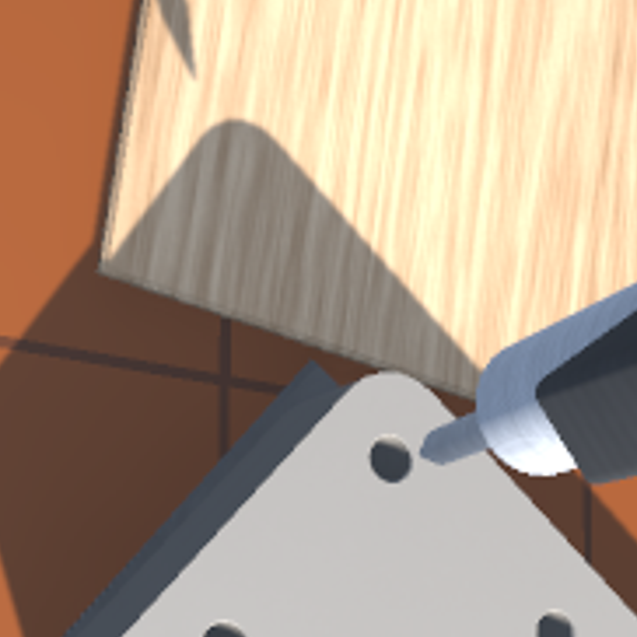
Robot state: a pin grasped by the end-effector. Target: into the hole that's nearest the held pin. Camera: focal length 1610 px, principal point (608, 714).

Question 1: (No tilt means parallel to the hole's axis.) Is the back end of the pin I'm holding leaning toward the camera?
Yes.
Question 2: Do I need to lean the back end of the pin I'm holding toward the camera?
No.
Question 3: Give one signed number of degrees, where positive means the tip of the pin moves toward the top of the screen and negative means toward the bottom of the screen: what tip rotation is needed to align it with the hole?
2
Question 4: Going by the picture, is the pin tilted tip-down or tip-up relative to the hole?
tip-down
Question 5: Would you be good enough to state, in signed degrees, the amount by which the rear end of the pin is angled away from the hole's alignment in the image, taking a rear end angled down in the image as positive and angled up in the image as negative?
-2°
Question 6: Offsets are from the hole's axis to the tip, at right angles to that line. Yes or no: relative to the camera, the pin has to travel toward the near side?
No
